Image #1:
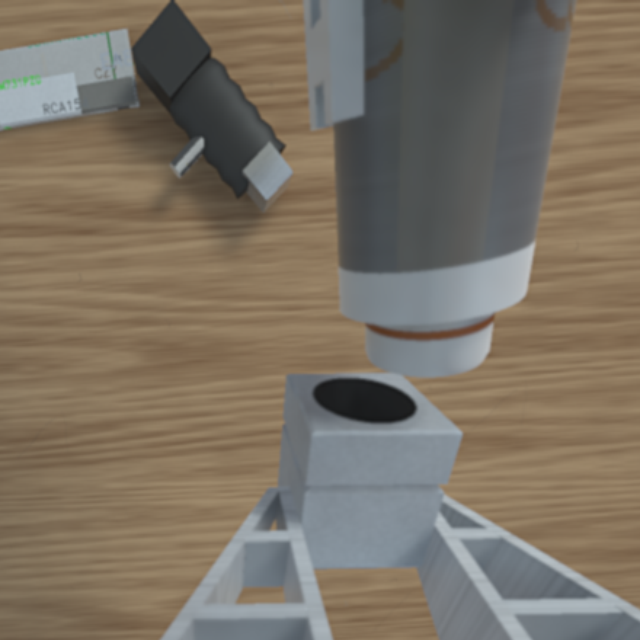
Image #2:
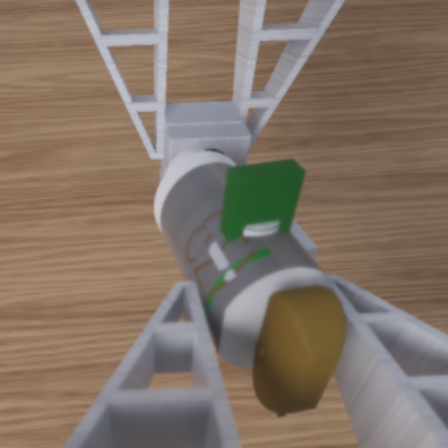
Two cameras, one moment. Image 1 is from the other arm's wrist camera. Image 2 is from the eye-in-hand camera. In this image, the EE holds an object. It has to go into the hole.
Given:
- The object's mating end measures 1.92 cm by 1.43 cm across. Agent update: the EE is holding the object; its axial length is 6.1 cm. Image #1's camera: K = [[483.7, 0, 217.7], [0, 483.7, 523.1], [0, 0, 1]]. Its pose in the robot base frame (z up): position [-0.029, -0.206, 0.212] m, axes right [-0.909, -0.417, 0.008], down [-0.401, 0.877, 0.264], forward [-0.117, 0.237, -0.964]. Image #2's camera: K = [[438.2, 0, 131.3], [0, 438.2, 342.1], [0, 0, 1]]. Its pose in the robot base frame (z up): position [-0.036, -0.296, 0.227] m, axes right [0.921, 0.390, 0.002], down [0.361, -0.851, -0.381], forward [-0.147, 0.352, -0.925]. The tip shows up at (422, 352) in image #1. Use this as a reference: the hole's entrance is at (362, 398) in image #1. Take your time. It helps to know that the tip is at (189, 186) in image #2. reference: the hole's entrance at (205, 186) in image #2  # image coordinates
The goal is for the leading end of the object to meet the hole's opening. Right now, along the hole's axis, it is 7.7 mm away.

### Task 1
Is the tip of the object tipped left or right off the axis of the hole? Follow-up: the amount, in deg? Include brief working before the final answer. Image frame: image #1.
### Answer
Tip at (422, 352)
30 mm back along its center line: (442, 42)
If it were straight, that would be at (496, 36)
The difference has a component of 54.4 px left
At about 11.22 px/mm, that's 54.4 / 11.22 = 4.8 mm
Its rear end leans asin(4.8 / 30) = 9° that way, so its tip points right
Answer: right, 9°
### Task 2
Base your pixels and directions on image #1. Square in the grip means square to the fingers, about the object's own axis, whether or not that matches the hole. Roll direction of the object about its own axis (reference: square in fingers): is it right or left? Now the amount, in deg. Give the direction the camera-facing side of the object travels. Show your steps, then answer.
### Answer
Across its tip, its midline runs from (371, 362) to (475, 342)
Square in the fingers, that would run from (371, 362) to (475, 342)
So it's rolled about 0°
Answer: 0°
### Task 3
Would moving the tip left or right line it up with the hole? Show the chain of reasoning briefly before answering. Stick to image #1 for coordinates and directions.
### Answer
Tip at (422, 352), hole at (362, 398)
Gap along the axis ≈ 7.7 mm
Pushed straight in, it lands at (409, 408)
Its miss has a component of 48.4 px right
Scale that way ≈ 7.2 px/mm
Offset = 48.4 / 7.2 = 6.7 mm
Answer: left
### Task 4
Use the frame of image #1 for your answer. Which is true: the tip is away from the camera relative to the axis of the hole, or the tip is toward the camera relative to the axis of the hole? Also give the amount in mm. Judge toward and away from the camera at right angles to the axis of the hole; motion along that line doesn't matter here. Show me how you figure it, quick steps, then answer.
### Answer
Image #1: tip at (422, 352), hole at (362, 398)
Image #2: tip at (189, 186), hole at (205, 186)
Let g be the gap along the axis, d the offset away from image #1's camera, and s the offset to the right in image #1
s ≈ 6.7 mm
In image #1 it looks 6.5 mm out along the axis: 0.94 g + 0.33 d - 0.02 s = 6.5
In image #2 it looks -3.7 mm across the axis (right is positive): -0.66 d - 0.75 s = -3.7
Solving: g = 7.8 mm, d = -2.0 mm
Answer: toward, 2.0 mm
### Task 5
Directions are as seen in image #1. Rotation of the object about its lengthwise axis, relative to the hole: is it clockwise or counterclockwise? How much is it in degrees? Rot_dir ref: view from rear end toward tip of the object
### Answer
counterclockwise, 1°
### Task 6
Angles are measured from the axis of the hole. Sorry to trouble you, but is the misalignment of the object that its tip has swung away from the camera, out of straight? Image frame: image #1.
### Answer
Yes
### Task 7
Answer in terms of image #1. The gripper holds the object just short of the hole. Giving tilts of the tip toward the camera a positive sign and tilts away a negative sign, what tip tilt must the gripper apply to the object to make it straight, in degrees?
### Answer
+5°
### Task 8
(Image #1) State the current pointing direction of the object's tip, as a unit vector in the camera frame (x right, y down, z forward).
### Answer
[0.18, 0.80, 0.57]
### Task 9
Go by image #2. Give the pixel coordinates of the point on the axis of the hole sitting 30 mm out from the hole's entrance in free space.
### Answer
(226, 257)
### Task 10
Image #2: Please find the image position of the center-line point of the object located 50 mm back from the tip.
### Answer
(280, 333)
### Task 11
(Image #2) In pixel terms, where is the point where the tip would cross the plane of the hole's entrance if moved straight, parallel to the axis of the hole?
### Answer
(185, 170)
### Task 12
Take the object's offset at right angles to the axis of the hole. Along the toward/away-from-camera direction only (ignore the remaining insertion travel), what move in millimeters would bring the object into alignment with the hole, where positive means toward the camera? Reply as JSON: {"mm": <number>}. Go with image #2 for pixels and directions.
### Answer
{"mm": -5.9}
